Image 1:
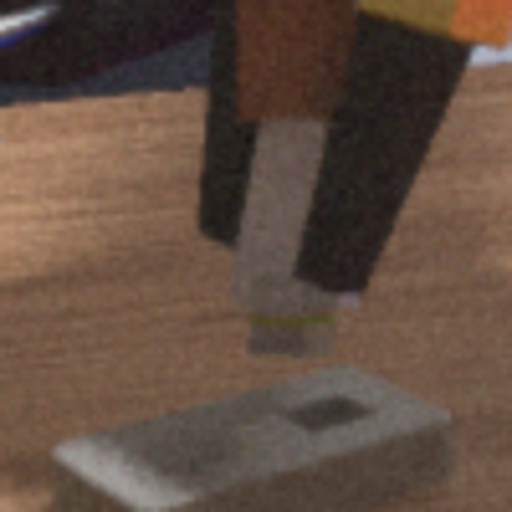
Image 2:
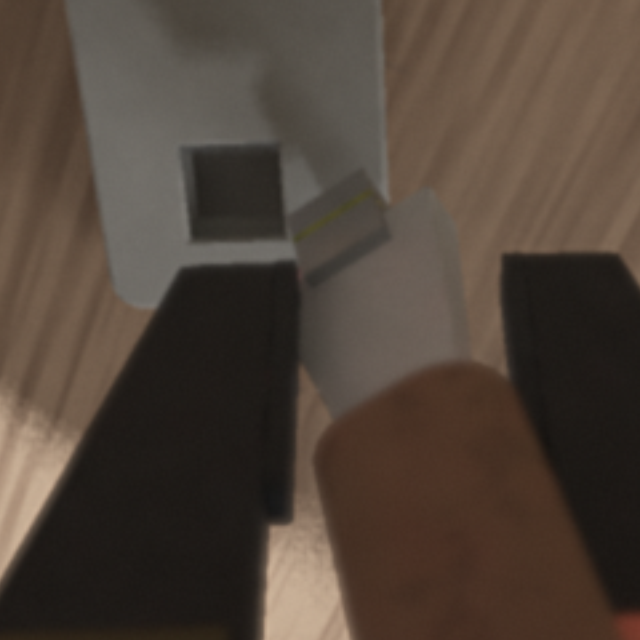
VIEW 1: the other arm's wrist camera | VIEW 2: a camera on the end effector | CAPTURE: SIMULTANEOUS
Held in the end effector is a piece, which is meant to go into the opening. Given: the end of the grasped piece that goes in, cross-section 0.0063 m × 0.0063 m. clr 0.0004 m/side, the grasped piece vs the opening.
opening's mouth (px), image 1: (327, 412)
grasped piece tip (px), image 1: (292, 354)
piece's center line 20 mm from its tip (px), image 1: (295, 156)
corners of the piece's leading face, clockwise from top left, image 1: (249, 355), (281, 350), (334, 352), (303, 357)
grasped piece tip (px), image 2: (347, 221)
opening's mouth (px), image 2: (233, 192)
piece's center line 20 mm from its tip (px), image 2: (404, 397)
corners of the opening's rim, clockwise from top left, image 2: (178, 146), (278, 143), (286, 237), (189, 240)
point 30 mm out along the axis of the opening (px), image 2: (169, 388)
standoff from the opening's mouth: 3.6 mm
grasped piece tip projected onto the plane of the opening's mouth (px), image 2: (348, 203)
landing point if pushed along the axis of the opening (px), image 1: (294, 387)
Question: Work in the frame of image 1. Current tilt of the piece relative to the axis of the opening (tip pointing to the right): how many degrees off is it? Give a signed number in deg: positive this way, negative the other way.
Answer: -4.7
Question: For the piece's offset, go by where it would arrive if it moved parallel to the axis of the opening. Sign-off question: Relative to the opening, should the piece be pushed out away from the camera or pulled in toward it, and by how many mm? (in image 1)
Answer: In toward the camera, 7.9 mm
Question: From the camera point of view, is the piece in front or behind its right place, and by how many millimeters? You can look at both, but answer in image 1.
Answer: Behind, 7.9 mm
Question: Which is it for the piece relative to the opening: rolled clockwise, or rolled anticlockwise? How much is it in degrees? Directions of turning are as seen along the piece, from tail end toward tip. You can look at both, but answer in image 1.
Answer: 30.2 deg anticlockwise
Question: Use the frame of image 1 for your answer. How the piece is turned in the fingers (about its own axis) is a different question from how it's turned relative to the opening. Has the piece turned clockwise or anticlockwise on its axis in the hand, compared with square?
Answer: anticlockwise
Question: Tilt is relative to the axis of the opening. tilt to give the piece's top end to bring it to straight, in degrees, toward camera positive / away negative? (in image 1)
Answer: +14.6°
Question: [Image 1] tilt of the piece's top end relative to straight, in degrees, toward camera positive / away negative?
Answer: -14.6°
